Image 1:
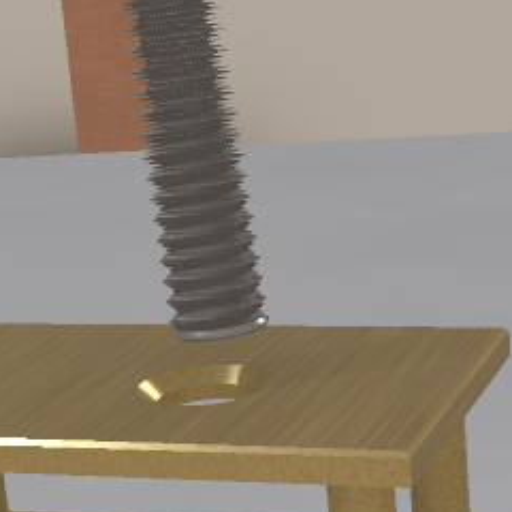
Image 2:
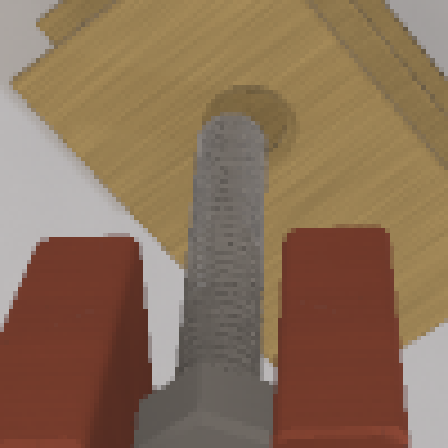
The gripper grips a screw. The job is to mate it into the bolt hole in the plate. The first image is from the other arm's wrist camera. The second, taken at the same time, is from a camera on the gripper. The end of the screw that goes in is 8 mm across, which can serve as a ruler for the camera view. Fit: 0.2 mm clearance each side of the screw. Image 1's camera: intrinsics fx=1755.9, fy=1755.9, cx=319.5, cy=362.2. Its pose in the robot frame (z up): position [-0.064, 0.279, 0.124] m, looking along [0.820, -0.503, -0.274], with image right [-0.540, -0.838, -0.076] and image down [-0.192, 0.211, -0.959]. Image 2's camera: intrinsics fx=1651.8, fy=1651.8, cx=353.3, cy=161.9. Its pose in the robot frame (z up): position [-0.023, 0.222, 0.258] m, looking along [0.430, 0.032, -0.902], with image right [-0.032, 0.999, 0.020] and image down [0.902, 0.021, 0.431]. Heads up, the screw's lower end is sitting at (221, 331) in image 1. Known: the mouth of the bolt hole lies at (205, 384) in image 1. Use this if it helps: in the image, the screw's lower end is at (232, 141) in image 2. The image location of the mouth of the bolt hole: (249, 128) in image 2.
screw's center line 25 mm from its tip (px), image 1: (171, 15)
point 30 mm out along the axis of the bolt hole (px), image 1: (167, 3)
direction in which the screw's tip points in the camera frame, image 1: [0.14, 0.97, 0.21]
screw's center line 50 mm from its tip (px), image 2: (215, 431)
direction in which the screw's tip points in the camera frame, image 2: [-0.03, -0.51, 0.86]
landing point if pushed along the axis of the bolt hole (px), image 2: (233, 127)
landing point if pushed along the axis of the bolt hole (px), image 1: (225, 379)

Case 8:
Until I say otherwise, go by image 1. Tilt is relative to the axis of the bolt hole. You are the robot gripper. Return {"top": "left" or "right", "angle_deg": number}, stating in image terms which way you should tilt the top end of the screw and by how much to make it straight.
{"top": "right", "angle_deg": 3.4}

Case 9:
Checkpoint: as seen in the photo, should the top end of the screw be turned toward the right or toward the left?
right

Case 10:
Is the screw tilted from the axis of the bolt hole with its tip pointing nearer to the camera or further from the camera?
nearer

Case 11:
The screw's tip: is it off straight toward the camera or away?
Toward, by 4.3°.

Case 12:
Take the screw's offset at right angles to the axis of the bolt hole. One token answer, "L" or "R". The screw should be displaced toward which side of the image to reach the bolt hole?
L

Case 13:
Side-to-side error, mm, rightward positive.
2 mm
